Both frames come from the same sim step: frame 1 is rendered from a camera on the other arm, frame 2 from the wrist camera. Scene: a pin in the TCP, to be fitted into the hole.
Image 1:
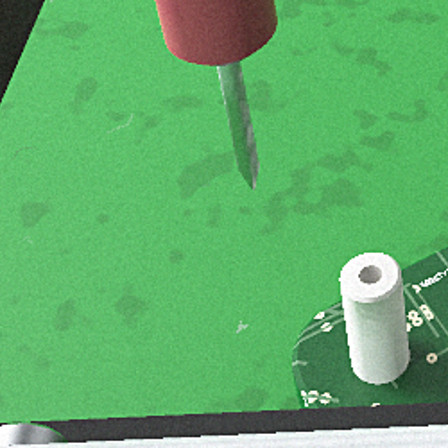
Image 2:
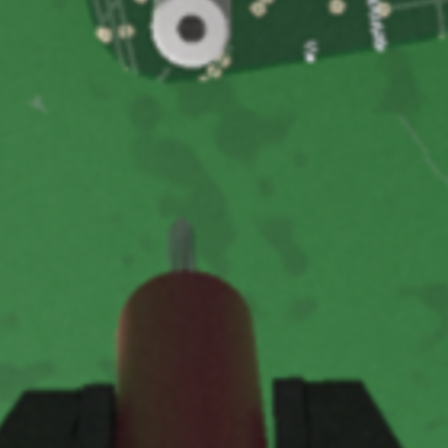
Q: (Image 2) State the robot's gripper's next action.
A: Tilt the pin's back end 2.7° to the left, pivoting on its tip. Move the pin 12 mm nearer to the camera. Then slide it straight in.
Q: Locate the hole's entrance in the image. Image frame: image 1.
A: (370, 274)
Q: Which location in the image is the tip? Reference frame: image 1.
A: (253, 188)
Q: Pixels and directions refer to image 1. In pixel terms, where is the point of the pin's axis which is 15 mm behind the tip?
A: (233, 89)
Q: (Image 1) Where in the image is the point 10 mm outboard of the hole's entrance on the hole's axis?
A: (363, 216)
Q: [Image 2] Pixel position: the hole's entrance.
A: (191, 29)
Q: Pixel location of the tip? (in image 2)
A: (180, 217)
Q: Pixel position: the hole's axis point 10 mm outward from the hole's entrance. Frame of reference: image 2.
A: (189, 62)
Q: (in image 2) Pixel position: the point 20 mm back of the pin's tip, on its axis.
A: (185, 313)
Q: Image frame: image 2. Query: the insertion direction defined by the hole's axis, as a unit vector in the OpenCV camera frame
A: [-0.04, -0.52, 0.85]
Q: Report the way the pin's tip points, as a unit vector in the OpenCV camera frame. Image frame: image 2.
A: [-0.09, -0.52, 0.85]
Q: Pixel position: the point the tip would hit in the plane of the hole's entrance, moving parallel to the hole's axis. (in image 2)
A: (185, 144)
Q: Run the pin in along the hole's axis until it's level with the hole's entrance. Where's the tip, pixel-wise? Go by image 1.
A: (274, 300)
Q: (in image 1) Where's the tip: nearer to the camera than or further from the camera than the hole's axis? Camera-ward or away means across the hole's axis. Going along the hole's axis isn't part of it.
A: nearer
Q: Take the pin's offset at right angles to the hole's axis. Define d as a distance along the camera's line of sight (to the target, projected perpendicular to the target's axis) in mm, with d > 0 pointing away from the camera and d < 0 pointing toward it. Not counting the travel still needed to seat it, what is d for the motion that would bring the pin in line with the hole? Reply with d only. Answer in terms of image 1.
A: 1
